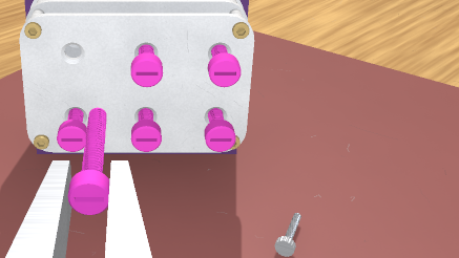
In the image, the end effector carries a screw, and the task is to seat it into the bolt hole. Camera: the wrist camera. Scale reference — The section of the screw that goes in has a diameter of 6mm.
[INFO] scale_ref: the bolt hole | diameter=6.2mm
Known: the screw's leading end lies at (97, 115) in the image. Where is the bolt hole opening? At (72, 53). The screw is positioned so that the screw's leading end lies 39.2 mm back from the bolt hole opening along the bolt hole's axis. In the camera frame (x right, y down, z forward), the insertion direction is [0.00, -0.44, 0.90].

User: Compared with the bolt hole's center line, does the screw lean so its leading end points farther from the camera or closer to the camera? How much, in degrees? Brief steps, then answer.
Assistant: Leading end at (97, 115)
30 mm back along its center line: (92, 169)
If it were straight, that would be at (92, 169)
The difference has a component of 0.0 px farther from the camera
At about 2.93 px/mm, that's 0.0 / 2.93 = 0.0 mm
Its back end leans asin(0.0 / 30) = 0° that way
Answer: 0 deg
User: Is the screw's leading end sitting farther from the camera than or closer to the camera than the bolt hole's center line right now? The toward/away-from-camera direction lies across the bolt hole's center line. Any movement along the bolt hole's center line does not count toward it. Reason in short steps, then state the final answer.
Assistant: Leading end at (97, 115), bolt hole at (72, 53)
Gap along the axis ≈ 39.2 mm
Pushed straight in, it lands at (103, 61)
Its miss has a component of 3.7 px farther from the camera
Scale that way ≈ 2.39 px/mm
Offset = 3.7 / 2.39 = 1.5 mm
Answer: farther
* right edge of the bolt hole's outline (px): (81, 54)
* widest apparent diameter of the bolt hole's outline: 17 px
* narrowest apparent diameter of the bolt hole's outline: 15 px
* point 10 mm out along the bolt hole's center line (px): (70, 65)
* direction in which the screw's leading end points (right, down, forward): [0.00, -0.44, 0.90]
